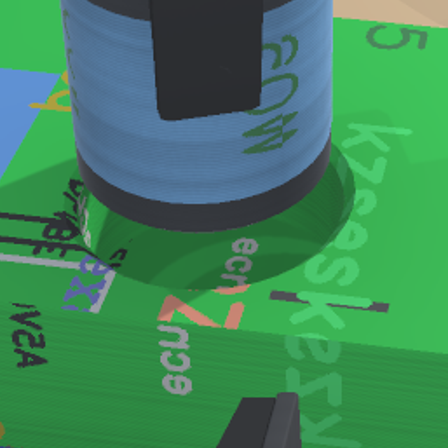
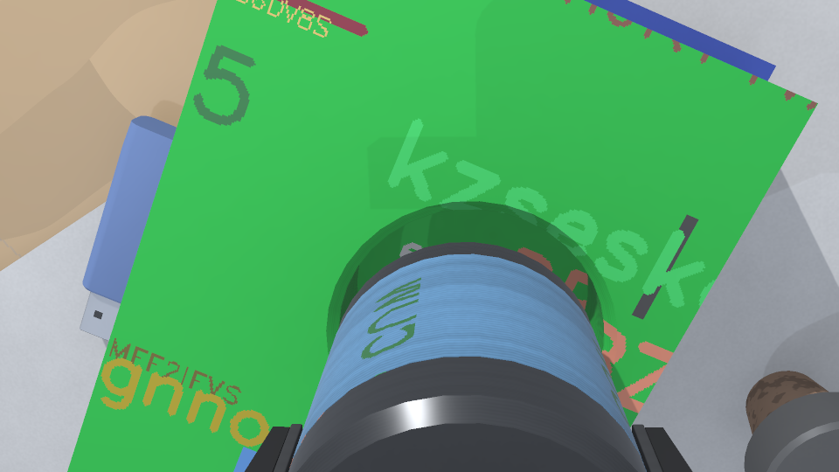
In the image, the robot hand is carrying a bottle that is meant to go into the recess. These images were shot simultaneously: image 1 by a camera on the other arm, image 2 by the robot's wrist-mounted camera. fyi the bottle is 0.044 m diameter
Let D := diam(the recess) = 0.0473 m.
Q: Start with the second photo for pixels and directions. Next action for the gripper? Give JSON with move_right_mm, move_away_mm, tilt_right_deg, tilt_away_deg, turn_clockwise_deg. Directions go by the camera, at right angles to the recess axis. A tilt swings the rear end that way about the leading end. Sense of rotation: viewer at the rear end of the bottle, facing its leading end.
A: {"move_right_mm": 0.8, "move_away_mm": -0.5, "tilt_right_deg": -1, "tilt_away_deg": 1, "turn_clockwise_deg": 0}
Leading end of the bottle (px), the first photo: (205, 156)
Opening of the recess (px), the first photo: (211, 191)
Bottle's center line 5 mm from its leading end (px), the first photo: (204, 134)
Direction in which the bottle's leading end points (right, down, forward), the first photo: [-0.05, 0.82, 0.57]
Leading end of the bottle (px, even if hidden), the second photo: (464, 362)
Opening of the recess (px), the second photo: (469, 341)
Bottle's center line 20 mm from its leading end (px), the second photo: (465, 423)
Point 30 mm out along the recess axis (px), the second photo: (467, 431)
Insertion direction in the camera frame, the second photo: [0.07, -0.31, 0.95]
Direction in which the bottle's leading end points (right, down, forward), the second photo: [0.05, -0.30, 0.95]
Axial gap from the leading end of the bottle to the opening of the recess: 7 mm
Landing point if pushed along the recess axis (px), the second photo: (465, 343)
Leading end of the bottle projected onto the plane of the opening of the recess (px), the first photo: (207, 188)
